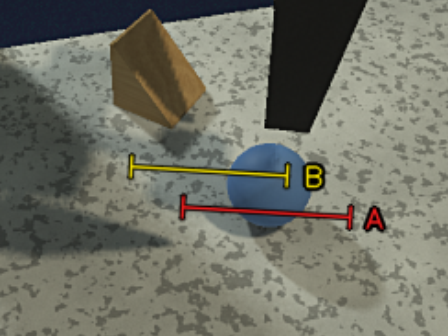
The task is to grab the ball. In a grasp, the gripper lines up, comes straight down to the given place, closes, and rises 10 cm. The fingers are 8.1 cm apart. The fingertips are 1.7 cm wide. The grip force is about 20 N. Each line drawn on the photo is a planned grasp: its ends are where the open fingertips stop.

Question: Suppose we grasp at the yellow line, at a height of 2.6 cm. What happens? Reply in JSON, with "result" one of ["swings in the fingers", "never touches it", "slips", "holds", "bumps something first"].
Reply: {"result": "bumps something first"}
